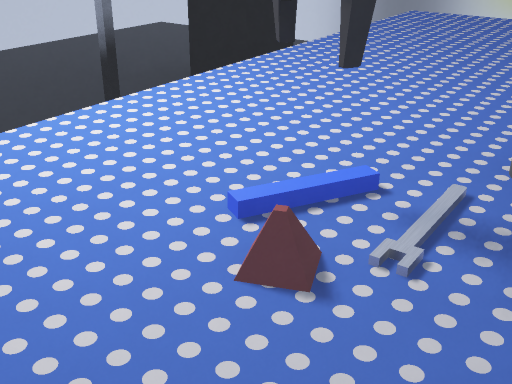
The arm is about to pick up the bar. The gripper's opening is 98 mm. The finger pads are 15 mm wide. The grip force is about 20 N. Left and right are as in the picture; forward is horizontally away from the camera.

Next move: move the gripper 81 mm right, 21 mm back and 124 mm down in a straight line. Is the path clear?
No.
